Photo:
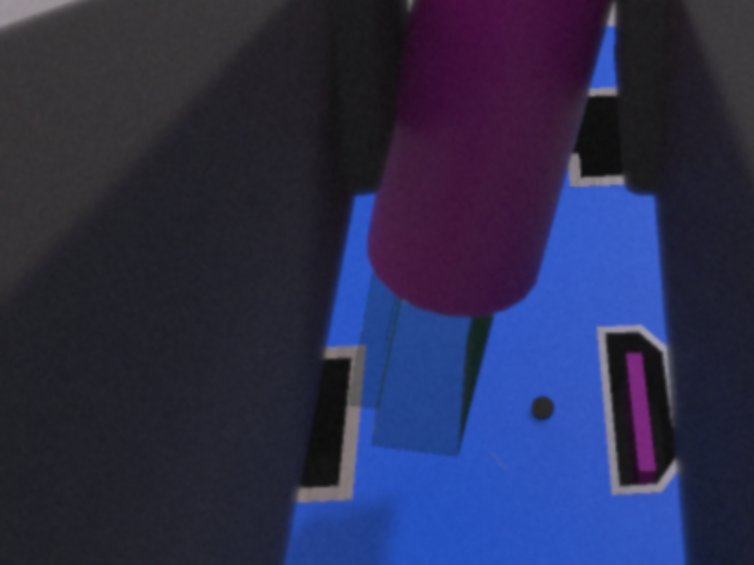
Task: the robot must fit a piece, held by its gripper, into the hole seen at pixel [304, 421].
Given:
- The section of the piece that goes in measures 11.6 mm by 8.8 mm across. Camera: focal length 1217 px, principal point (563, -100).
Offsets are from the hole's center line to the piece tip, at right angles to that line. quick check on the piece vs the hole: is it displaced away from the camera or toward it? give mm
toward the camera, 6.3 mm
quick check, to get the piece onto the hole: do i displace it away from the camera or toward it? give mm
away from the camera, 6.3 mm
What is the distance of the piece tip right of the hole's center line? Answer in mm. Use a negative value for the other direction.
+9.6
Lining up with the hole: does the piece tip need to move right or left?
left
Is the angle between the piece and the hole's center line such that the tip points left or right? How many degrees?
left, 14 degrees
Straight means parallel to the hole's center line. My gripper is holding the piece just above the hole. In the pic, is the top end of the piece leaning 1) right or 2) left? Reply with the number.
1
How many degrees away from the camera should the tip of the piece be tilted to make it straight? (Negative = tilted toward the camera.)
5°
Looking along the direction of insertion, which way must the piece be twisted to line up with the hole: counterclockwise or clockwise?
counterclockwise
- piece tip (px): (420, 391)
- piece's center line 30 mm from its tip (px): (491, 83)
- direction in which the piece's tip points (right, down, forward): [-0.21, 0.88, 0.43]
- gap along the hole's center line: 9.6 mm
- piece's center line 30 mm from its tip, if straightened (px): (389, 120)
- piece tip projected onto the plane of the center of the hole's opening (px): (428, 458)
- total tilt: 15 degrees
